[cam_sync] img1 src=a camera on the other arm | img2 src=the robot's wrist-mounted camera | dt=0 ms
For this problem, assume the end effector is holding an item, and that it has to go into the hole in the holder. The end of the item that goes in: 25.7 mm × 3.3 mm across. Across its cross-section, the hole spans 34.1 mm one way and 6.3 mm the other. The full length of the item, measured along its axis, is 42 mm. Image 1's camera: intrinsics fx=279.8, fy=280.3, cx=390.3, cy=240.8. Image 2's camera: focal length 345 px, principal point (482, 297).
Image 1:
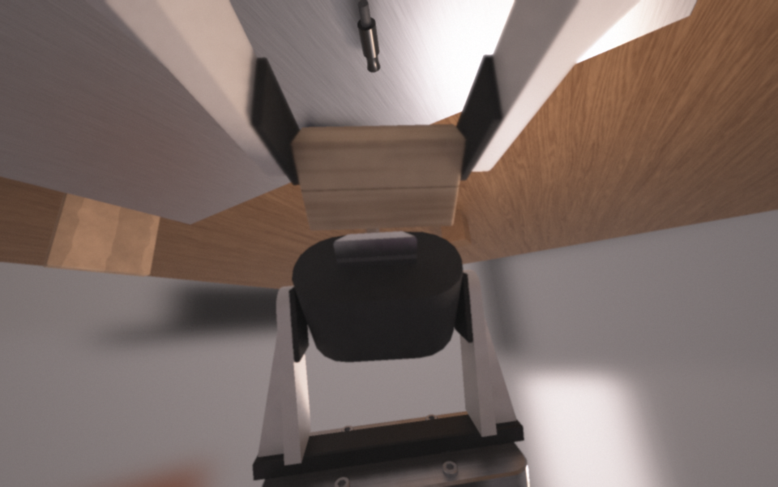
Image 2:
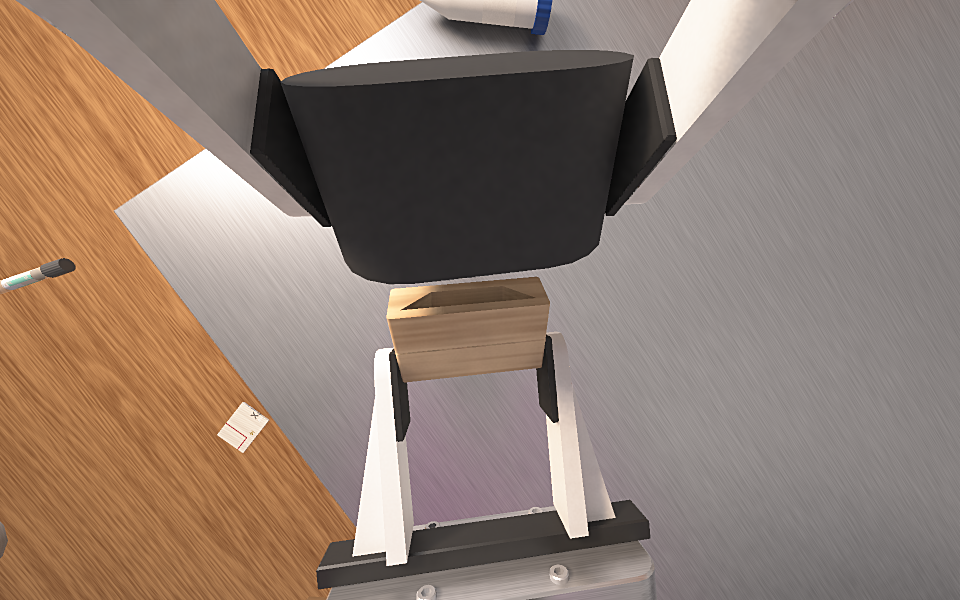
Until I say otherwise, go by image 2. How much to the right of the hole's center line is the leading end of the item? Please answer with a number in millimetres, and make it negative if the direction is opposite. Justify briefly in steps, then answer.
Leading end at (476, 273), hole at (468, 296)
Gap along the axis ≈ 7.0 mm
Pushed straight in, it lands at (476, 296)
Its miss has a component of 9.0 px right
Scale that way ≈ 3.92 px/mm
Offset = 9.0 / 3.92 = 2.3 mm
=> 2.3

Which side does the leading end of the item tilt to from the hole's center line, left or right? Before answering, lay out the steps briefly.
Leading end at (476, 273)
30 mm back along its center line: (466, 143)
If it were straight, that would be at (471, 141)
The difference has a component of 5.1 px left
At about 5.29 px/mm, that's 5.1 / 5.29 = 1.0 mm
Its tail end leans asin(1.0 / 30) = 2° that way, so its leading end points right
=> right

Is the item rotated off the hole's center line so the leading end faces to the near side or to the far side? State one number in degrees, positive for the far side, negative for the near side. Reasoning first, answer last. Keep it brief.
If it were straight, the item would be seen about 56° from end-on
It's seen about 55° from end-on
Its tail end leans 56 - 55 = 1° to the near side, so its leading end points to the far side
=> 1

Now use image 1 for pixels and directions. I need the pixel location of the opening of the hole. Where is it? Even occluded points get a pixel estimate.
(381, 216)

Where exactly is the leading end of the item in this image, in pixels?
(375, 235)

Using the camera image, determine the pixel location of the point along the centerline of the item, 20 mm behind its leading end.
(379, 281)

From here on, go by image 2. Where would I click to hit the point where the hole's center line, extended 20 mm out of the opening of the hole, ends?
(463, 224)

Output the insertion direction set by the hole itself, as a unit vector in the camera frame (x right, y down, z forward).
[0.02, 0.79, 0.61]

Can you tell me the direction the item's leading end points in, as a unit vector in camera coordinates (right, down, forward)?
[0.05, 0.78, 0.63]

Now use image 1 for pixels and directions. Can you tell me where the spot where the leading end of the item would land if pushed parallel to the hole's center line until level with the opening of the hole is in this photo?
(373, 216)

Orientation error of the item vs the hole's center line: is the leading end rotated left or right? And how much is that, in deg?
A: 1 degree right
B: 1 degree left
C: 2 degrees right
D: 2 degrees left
D
